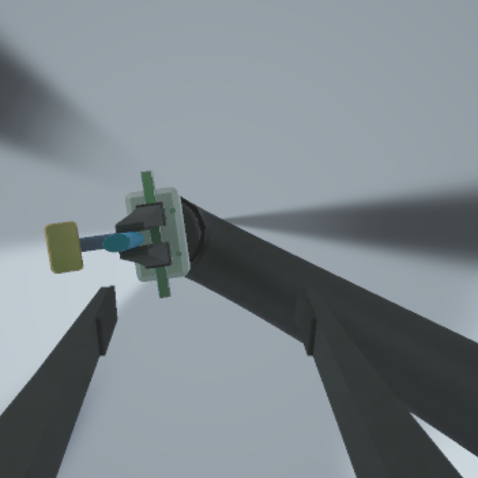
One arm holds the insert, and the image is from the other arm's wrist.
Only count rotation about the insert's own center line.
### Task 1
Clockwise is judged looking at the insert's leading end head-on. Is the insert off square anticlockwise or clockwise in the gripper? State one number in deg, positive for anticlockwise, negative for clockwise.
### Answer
5
